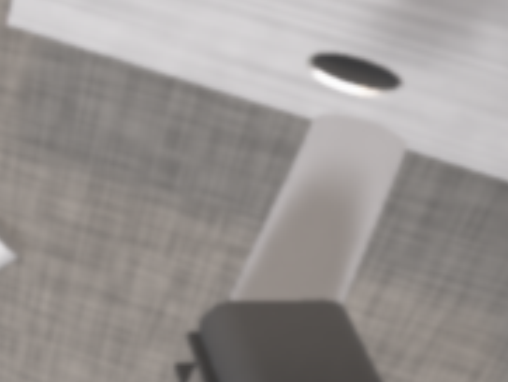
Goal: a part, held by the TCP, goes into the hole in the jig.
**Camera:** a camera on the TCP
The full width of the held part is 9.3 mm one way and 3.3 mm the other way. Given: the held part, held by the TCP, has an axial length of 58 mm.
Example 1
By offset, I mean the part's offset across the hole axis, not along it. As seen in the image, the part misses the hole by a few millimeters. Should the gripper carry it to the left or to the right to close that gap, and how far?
To the left, 3 mm
